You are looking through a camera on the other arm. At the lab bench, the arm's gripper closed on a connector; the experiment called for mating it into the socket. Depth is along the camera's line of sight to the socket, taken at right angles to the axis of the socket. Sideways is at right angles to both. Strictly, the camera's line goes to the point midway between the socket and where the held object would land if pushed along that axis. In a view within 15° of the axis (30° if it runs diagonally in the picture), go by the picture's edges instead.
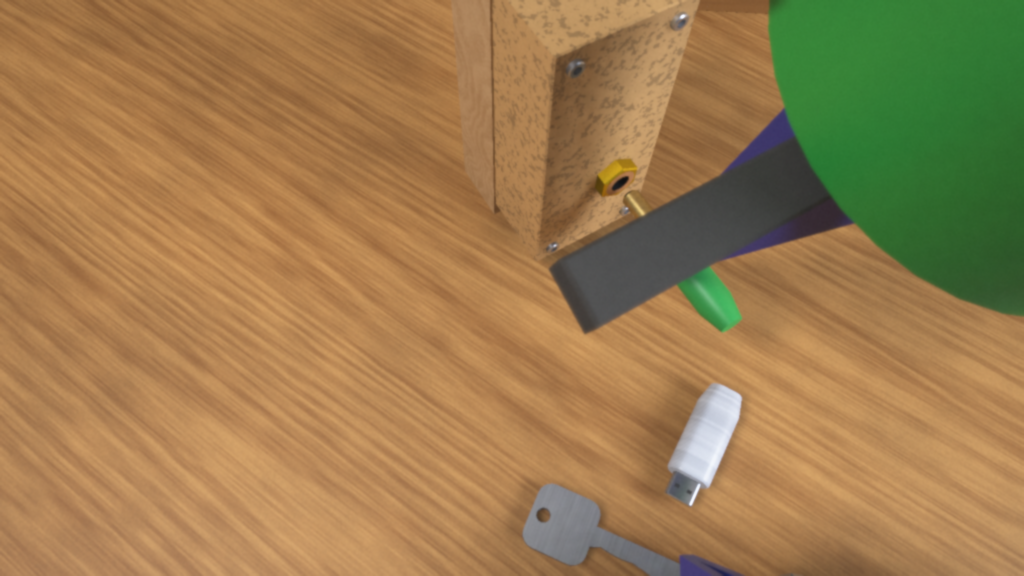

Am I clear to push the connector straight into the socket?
Yes. It's lined up and straight, so slide it straight in.
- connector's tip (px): (629, 194)
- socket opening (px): (620, 183)
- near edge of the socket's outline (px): (617, 179)
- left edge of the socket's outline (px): (611, 189)
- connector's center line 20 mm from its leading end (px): (671, 248)
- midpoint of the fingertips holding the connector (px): (668, 257)
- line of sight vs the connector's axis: 68°
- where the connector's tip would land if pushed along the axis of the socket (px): (620, 183)
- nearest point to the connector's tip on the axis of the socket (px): (629, 194)
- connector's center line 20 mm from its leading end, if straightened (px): (671, 248)
